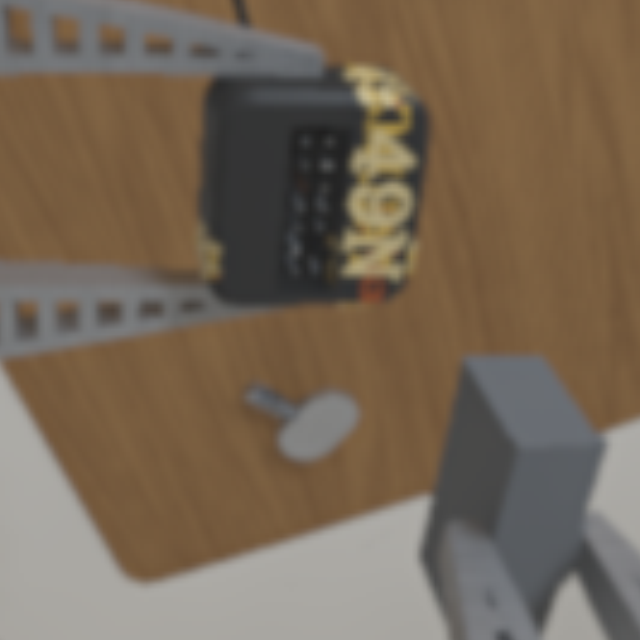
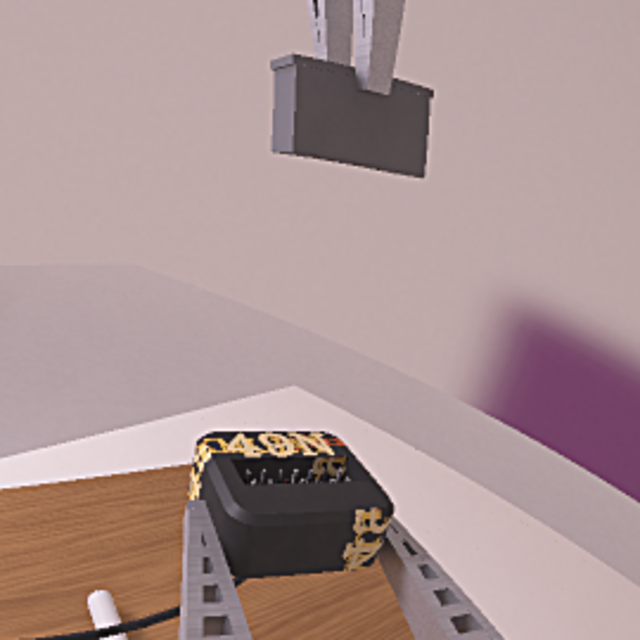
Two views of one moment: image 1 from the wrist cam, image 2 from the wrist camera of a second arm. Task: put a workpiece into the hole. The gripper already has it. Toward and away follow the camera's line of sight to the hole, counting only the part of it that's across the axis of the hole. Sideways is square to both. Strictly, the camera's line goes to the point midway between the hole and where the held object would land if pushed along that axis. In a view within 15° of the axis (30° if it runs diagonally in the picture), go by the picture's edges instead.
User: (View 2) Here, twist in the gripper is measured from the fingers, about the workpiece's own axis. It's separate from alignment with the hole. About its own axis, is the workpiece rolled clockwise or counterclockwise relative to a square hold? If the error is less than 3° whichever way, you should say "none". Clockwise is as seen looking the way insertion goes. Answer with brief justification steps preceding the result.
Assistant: Across its leading end, its midline runs from (281, 152) to (410, 176)
Square in the fingers, that would run from (281, 152) to (410, 176)
So it's rolled about 0°
So: none
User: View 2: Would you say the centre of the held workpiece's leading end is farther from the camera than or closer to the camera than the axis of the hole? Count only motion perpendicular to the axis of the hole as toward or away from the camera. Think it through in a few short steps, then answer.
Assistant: View 2: leading end at (350, 164), hole at (300, 469)
View 1: leading end at (476, 459), hole at (314, 212)
Let g be the gap along the axis, d the offset away from view 2's camera, and s the offset to the right in view 2
s ≈ -0.5 mm
In view 2 it looks 64.0 mm out along the axis: 0.88 g + 0.48 d = 64.0
In view 1 it looks 38.6 mm out along the axis: 0.48 g + 0.77 d + 0.41 s = 38.6
Solving: g = 68.5 mm, d = 7.7 mm
So: farther
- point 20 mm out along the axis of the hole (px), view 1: (342, 264)
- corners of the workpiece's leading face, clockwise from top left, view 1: (461, 355), (540, 353), (488, 549), (416, 554)
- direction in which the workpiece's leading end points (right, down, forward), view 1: [-0.04, -0.55, 0.83]
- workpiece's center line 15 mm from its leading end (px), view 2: (354, 95)
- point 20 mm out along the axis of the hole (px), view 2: (319, 391)
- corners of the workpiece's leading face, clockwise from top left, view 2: (271, 152), (292, 153), (424, 179), (397, 174)
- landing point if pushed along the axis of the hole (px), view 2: (302, 455)
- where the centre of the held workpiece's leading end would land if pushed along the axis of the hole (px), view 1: (347, 227)
